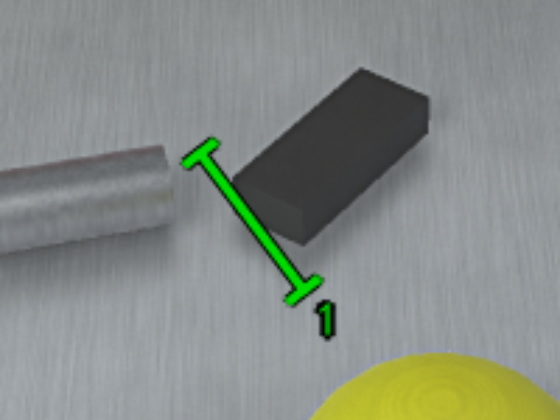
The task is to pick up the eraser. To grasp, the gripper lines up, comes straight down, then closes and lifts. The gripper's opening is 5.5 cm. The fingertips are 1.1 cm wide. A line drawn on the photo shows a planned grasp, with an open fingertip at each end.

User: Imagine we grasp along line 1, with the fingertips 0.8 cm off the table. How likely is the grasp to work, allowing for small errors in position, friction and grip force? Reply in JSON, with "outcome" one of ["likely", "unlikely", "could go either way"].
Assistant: {"outcome": "unlikely"}
